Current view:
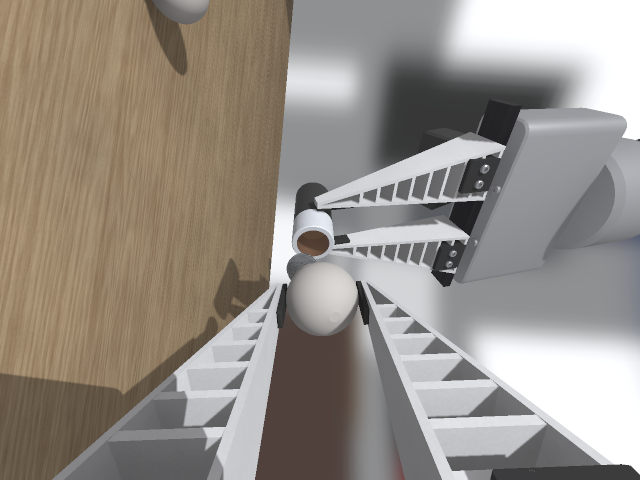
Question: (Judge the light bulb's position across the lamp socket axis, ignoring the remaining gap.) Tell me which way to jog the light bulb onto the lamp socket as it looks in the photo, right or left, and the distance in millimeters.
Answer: Right, 5 millimeters
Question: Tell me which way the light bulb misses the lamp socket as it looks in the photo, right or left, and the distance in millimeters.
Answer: Left, 5 millimeters
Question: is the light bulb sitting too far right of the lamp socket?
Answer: no
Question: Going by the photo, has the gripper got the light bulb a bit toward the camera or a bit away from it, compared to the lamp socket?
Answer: A bit away from the camera, 5 mm.
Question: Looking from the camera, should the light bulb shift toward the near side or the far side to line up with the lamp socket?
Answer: Near side
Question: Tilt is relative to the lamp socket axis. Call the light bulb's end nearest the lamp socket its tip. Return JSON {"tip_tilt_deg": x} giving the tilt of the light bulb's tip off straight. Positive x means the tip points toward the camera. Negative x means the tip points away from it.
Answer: {"tip_tilt_deg": -20}
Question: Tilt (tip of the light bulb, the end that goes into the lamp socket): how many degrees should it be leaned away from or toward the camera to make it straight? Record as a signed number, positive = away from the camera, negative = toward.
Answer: -20°
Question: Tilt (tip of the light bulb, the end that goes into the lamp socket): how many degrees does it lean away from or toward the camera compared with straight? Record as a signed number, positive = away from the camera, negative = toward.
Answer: 20°
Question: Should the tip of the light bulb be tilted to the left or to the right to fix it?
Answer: The tip should be tilted to the right.
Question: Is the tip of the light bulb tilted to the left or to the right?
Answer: The tip is tilted to the left.
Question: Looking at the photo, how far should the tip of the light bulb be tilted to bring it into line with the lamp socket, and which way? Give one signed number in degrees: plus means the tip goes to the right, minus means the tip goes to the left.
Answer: 16°
